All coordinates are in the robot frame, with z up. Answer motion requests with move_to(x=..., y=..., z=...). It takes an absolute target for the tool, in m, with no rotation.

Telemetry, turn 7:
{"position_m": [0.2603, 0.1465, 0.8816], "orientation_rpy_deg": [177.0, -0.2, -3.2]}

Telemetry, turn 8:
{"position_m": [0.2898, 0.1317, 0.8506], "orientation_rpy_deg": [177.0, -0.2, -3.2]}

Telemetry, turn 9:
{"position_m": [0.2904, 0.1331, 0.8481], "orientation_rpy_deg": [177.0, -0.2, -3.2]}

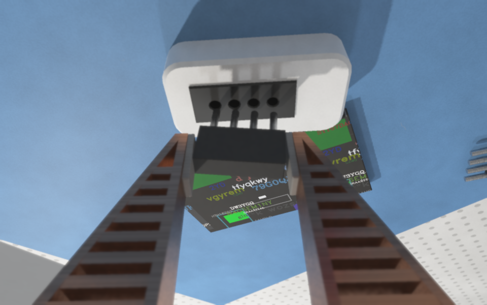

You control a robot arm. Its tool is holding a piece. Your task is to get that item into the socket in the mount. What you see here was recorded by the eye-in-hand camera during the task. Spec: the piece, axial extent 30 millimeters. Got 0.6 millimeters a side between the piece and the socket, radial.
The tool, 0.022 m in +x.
move_to(x=0.3124, y=0.1331, z=0.8481)

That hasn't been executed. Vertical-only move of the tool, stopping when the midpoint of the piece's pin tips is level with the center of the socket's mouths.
move_to(x=0.2904, y=0.1331, z=0.8466)
